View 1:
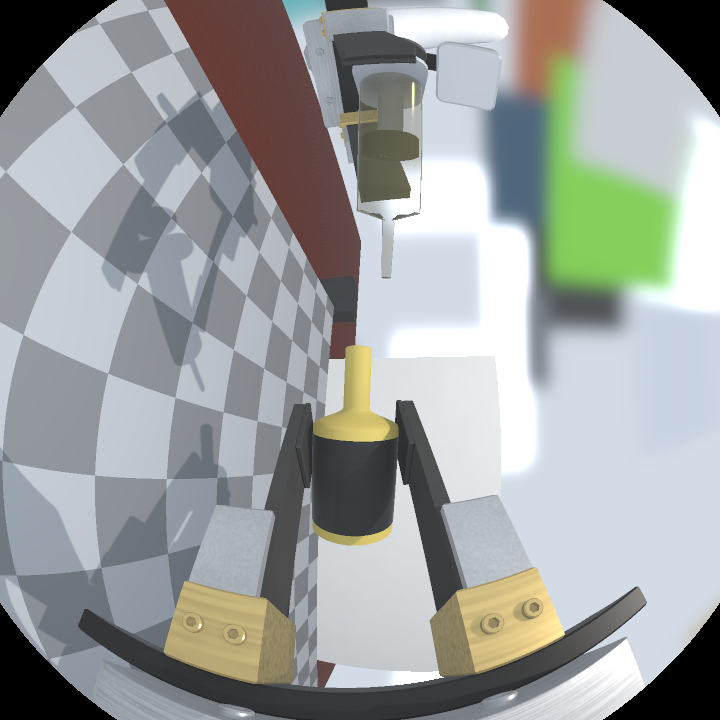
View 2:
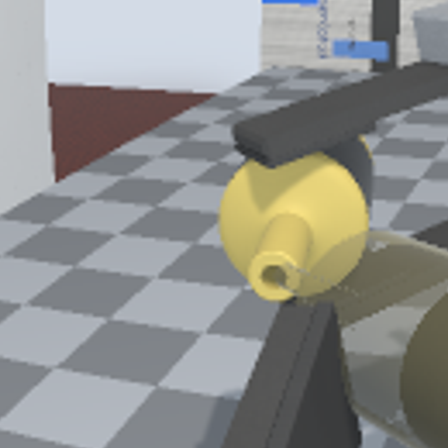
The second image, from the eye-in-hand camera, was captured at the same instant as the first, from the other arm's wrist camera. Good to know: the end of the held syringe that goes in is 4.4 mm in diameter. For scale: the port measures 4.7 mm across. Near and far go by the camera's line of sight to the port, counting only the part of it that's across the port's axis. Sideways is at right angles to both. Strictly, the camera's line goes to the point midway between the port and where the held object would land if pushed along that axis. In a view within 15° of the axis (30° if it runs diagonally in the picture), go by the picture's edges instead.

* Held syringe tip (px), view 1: (386, 277)
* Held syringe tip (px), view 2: (285, 275)
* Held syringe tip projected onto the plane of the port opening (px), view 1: (385, 345)
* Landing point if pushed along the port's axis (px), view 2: (302, 221)

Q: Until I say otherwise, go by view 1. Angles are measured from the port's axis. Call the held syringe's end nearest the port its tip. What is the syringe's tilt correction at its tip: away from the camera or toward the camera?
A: The tip needs 34° toward the camera.
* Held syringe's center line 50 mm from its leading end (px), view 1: (390, 143)
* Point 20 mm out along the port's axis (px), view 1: (360, 296)

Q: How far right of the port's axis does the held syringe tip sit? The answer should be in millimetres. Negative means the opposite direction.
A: 9.3

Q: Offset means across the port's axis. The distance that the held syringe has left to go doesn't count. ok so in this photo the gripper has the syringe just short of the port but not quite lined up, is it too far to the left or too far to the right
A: too far to the right
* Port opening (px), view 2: (273, 277)
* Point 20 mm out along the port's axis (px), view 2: (257, 325)
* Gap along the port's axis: 24.9 mm
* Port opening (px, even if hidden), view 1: (358, 347)
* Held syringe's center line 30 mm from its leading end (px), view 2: (396, 330)

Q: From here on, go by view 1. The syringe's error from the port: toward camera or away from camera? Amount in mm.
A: Toward camera, 7.0 mm.

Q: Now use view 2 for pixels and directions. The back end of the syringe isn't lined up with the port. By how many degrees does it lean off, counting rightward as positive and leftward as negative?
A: +29°

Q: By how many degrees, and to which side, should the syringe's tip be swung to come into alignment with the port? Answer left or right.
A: 29 degrees, right
